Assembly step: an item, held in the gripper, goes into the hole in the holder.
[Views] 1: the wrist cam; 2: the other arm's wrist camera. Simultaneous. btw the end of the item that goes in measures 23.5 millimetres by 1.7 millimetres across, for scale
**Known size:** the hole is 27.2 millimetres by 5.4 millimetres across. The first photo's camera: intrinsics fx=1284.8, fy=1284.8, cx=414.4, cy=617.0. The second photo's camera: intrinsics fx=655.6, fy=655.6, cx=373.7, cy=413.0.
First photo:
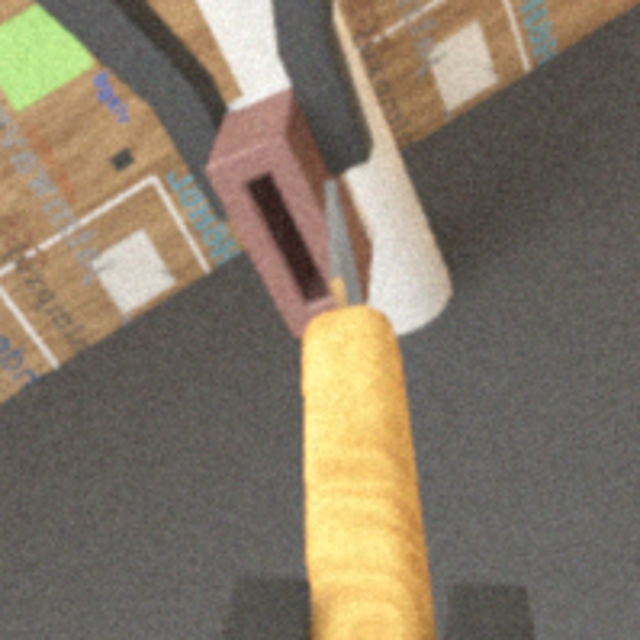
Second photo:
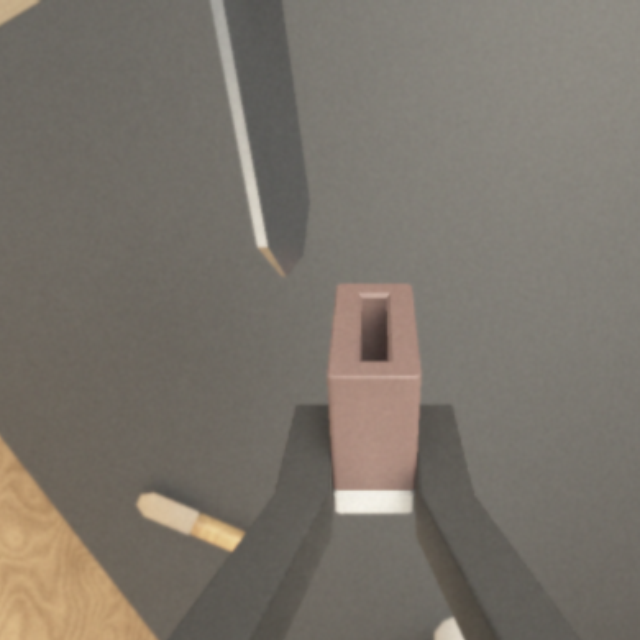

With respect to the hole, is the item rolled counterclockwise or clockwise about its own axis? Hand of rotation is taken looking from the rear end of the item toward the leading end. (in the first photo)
Clockwise
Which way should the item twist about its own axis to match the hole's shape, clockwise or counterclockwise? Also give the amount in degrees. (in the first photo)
Counterclockwise, 12°
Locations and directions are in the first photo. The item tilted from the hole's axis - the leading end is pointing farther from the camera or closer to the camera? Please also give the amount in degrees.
Farther, 1°
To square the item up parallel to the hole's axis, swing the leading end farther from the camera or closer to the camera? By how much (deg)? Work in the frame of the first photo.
Closer, 1°
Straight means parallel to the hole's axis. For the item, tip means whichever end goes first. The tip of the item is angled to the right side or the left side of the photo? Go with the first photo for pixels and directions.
It is angled to the left side.
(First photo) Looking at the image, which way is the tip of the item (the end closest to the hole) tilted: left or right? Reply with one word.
left
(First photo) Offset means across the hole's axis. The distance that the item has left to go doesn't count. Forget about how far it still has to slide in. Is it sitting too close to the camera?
Yes
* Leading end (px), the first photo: (343, 225)
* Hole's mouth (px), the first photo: (289, 243)
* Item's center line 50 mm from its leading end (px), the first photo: (354, 367)
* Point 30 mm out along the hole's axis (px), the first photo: (274, 318)
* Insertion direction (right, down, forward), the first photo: [0.02, -0.66, 0.75]
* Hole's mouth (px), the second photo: (374, 324)
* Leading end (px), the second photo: (293, 266)
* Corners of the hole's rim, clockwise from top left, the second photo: (361, 294), (386, 294), (388, 359), (359, 359)
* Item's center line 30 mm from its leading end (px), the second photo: (263, 84)
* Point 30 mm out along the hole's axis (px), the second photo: (374, 172)
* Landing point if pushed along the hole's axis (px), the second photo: (298, 337)
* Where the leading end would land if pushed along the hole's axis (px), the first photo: (348, 191)
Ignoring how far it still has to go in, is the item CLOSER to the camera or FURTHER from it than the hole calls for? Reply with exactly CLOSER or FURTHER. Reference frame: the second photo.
CLOSER
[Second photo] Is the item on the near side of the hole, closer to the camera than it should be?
Yes
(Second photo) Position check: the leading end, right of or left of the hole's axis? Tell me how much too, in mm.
Left, 15.1 mm
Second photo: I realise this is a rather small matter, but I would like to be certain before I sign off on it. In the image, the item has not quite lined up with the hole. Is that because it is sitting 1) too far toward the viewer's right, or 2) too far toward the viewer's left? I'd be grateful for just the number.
2
